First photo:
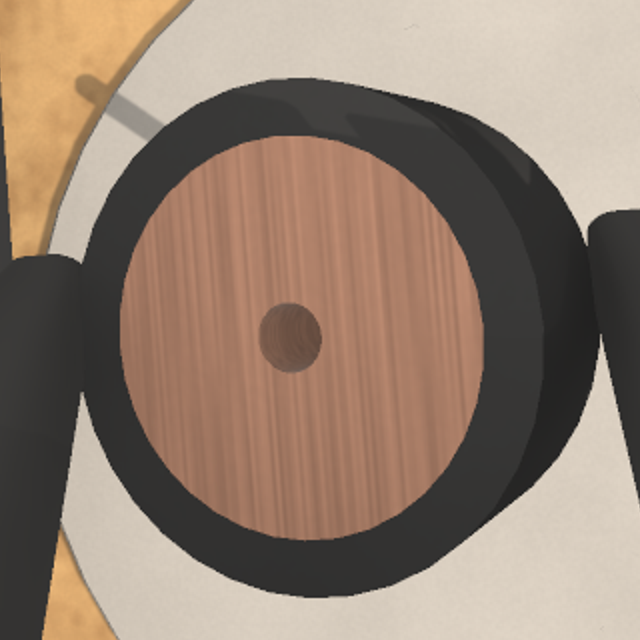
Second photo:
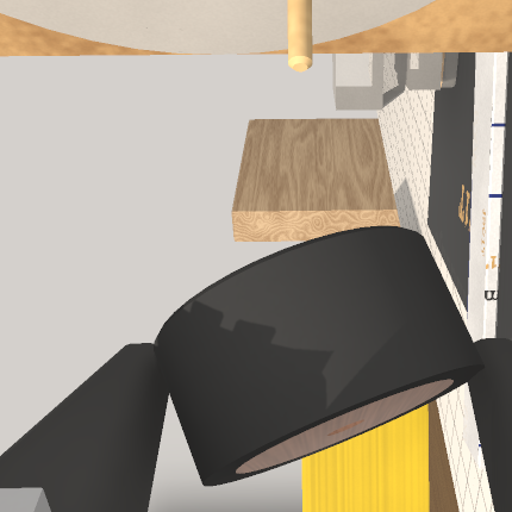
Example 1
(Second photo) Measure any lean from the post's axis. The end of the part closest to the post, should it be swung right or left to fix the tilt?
It should be swung right.

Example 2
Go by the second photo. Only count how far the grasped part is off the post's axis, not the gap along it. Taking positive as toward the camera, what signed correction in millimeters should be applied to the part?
-0.8 mm

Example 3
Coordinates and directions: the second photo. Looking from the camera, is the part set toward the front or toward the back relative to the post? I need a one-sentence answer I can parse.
It is set toward the front.

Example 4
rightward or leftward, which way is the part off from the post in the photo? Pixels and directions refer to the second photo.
leftward
